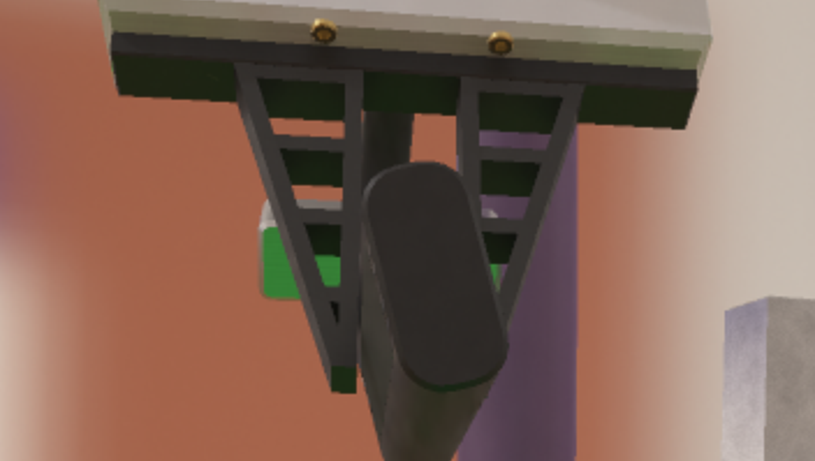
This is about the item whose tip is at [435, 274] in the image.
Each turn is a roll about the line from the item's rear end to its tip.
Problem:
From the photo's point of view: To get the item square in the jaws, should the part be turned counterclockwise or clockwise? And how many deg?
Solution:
Clockwise, 15 degrees
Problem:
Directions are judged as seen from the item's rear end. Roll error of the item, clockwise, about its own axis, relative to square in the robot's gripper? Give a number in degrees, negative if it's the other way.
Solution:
15
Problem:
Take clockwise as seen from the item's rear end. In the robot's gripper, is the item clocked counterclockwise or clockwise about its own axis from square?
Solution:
Clockwise
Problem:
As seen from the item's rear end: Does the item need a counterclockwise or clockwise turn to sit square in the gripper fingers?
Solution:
Counterclockwise
